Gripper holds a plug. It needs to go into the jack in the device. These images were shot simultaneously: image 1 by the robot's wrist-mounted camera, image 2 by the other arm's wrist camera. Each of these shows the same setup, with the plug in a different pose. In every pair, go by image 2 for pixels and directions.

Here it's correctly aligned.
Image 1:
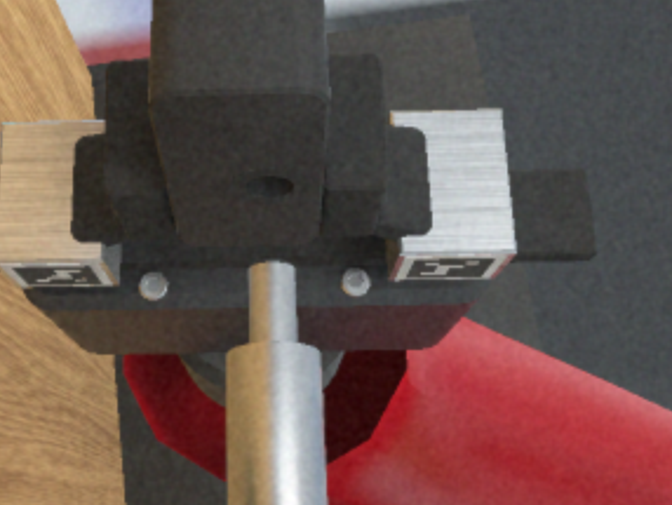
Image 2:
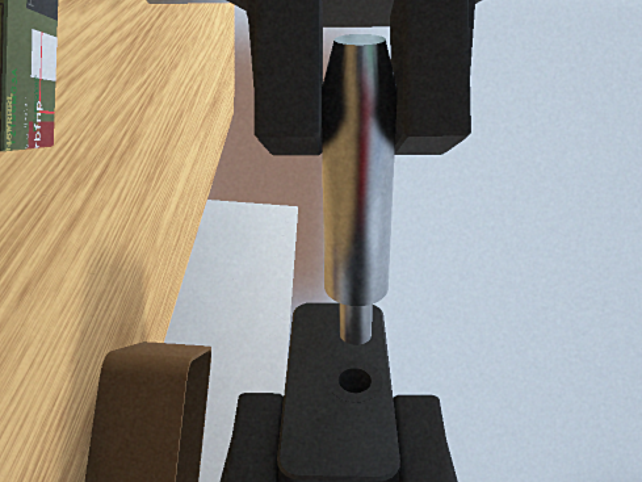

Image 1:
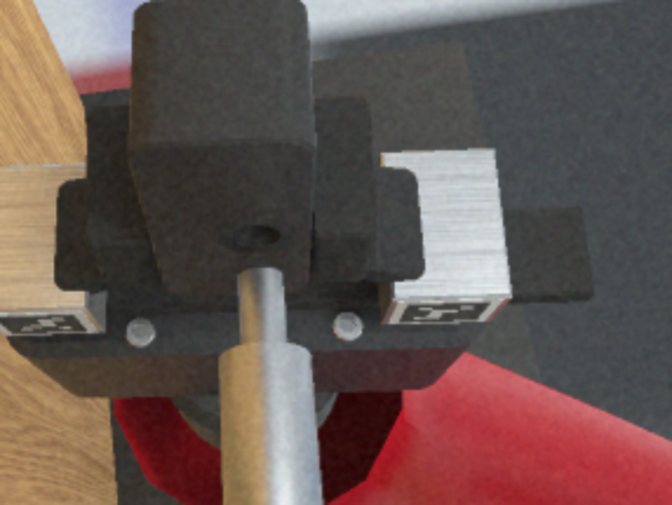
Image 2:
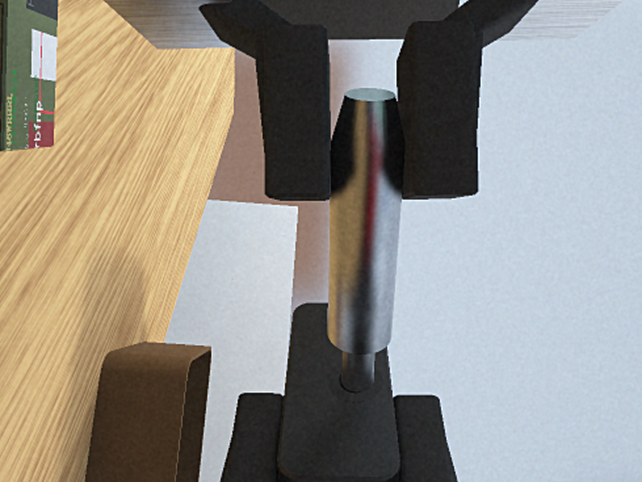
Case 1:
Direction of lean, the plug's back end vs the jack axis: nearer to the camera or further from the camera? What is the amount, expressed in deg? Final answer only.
2.6° further
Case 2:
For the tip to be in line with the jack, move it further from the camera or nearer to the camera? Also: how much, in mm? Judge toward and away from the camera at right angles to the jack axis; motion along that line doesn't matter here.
4 mm further
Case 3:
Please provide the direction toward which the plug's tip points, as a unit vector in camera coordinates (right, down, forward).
[0.00, 0.92, 0.40]

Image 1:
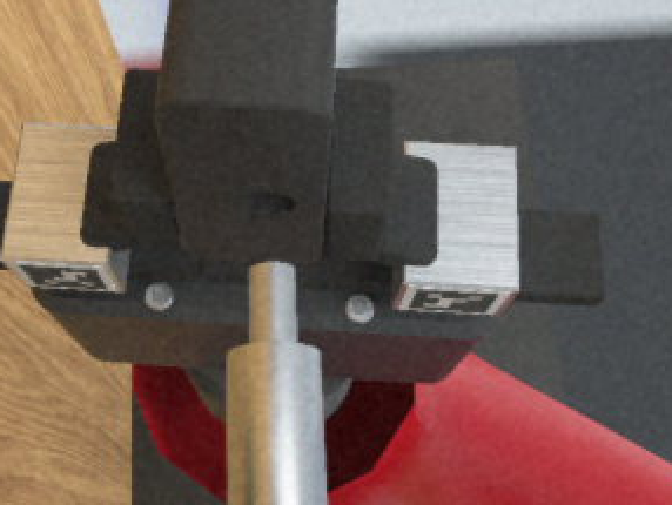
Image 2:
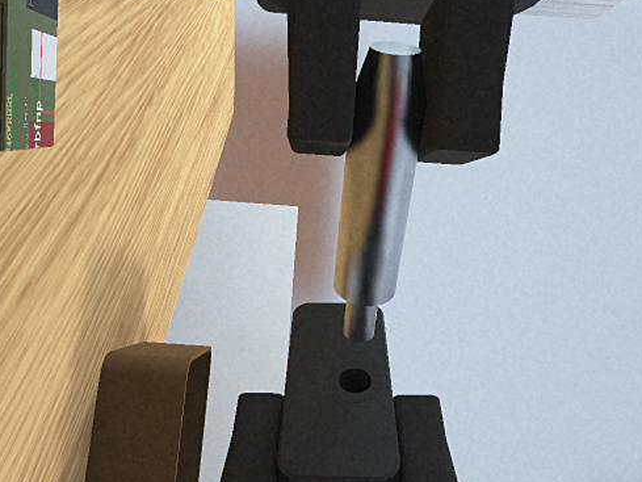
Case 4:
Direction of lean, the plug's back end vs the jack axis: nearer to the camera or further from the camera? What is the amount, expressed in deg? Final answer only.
1.5° nearer
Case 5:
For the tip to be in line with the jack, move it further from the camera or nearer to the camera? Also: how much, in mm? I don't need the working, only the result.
2 mm nearer
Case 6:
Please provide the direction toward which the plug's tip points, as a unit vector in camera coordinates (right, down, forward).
[-0.06, 0.88, 0.47]

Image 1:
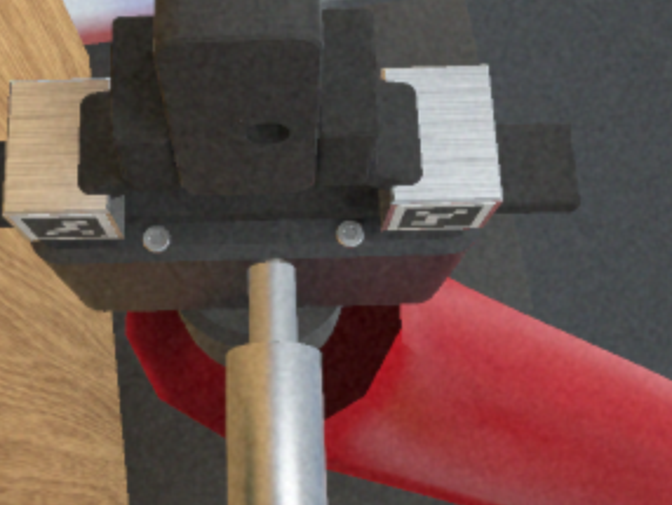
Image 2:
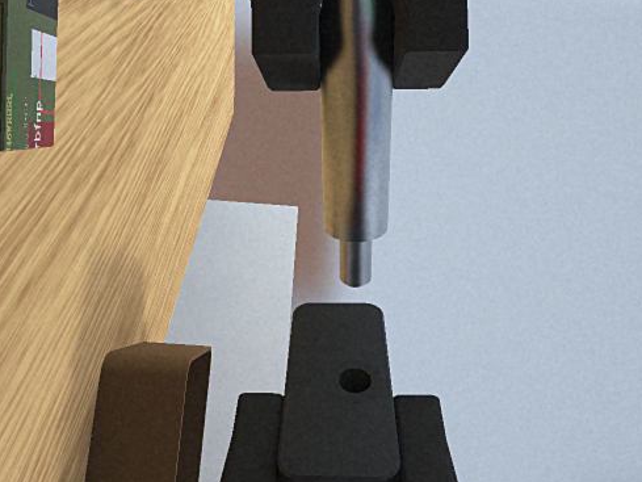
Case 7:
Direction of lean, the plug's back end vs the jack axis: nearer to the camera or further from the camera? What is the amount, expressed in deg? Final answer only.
0.9° further
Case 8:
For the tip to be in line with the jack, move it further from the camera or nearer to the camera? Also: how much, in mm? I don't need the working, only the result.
4 mm nearer
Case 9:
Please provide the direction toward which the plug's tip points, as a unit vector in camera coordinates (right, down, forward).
[0.03, 0.90, 0.43]

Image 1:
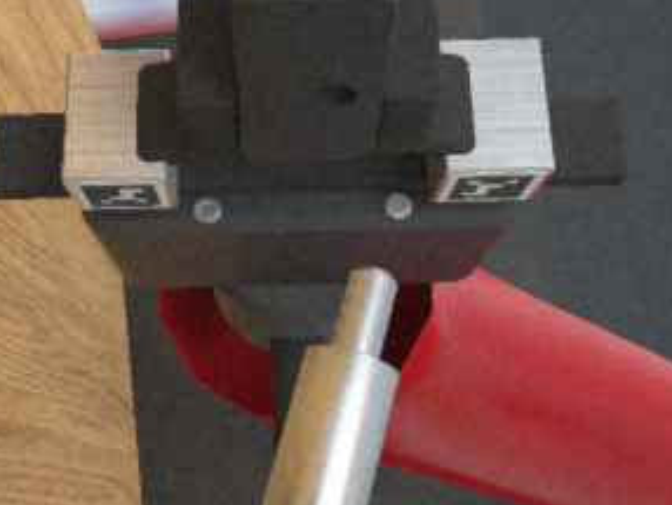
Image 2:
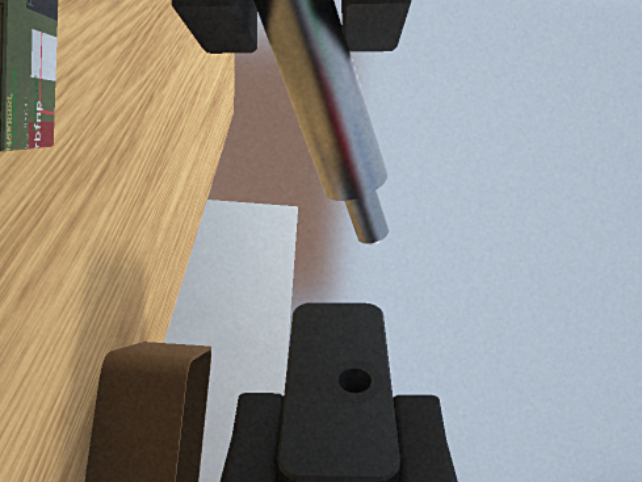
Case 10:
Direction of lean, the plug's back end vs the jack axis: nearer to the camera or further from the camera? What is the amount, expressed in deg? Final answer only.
1.8° nearer
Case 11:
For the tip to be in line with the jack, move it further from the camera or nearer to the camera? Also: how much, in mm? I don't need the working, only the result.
6 mm nearer
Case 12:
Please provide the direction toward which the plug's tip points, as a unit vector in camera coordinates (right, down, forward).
[0.32, 0.85, 0.42]
